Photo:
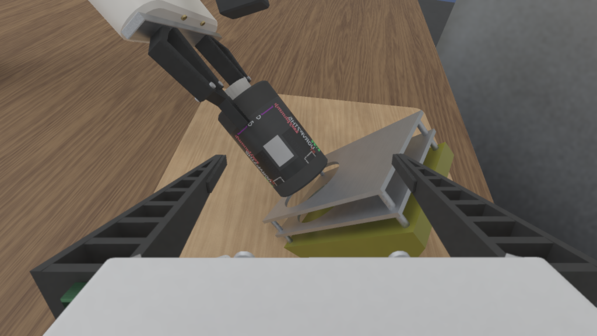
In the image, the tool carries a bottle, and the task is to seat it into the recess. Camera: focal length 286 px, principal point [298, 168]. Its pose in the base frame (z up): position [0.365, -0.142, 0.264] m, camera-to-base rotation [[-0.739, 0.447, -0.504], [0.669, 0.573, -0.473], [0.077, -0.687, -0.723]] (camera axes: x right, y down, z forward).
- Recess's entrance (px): [311, 183]
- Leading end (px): [305, 178]
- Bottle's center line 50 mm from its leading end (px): [270, 135]
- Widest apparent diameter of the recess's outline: 68 px
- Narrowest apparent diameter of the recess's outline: 19 px
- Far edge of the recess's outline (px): [305, 177]
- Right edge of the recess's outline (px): [337, 162]
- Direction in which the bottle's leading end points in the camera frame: [0.61, 0.77, 0.15]
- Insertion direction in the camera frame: [0.62, 0.76, 0.21]
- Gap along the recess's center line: 8 mm
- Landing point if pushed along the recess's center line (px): [310, 185]

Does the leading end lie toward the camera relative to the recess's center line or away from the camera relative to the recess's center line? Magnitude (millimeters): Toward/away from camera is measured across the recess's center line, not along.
Can't tell exactly from this view: somewhere between 11 mm toward and 4 mm away. A closer look or another angle would help.

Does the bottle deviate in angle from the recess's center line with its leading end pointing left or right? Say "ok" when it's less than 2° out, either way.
ok

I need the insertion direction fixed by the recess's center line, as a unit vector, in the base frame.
[-0.23, 0.75, -0.62]

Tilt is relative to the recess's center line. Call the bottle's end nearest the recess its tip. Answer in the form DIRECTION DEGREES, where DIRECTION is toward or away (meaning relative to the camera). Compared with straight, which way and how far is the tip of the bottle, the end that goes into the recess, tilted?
toward 4

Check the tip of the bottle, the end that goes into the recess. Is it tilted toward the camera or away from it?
Toward the camera

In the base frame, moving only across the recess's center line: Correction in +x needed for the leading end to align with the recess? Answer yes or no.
No

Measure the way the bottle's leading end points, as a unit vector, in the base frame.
[-0.18, 0.78, -0.59]

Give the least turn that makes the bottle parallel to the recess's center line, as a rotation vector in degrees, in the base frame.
[-3, 1, 2]
